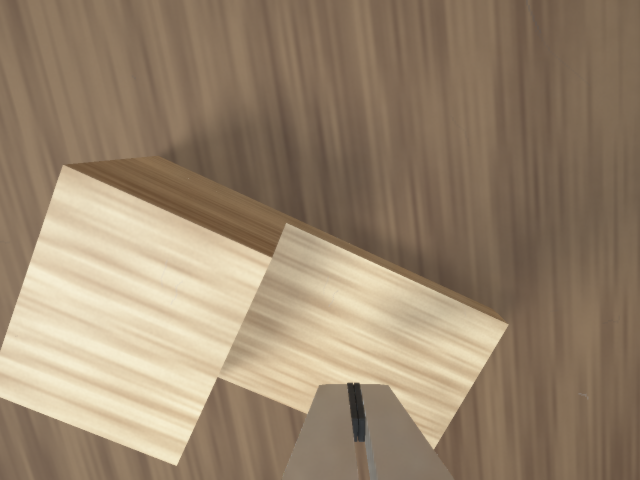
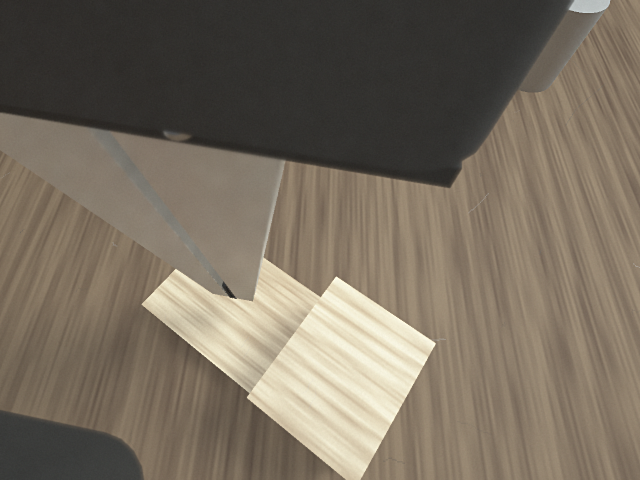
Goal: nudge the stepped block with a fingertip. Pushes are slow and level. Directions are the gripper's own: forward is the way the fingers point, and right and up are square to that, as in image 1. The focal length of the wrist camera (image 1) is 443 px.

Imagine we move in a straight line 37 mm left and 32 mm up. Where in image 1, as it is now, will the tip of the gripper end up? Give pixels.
(215, 283)

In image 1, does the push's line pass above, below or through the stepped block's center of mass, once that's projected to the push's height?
Above it

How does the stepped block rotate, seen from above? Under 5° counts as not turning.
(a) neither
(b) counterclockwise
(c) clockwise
b
